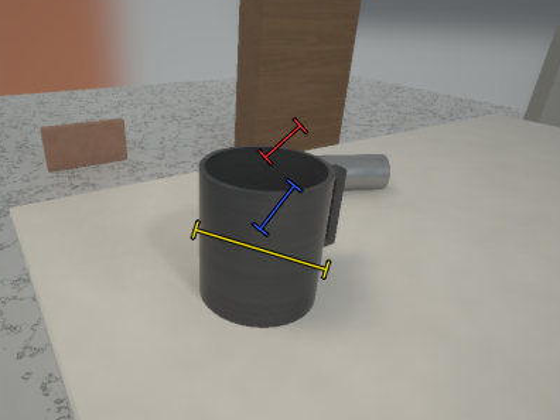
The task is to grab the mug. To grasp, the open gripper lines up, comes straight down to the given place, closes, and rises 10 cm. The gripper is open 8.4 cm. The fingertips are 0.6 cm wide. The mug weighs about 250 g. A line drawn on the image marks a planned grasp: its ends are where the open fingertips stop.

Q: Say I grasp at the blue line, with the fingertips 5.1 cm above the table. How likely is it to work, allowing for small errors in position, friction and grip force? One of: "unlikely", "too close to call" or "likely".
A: likely
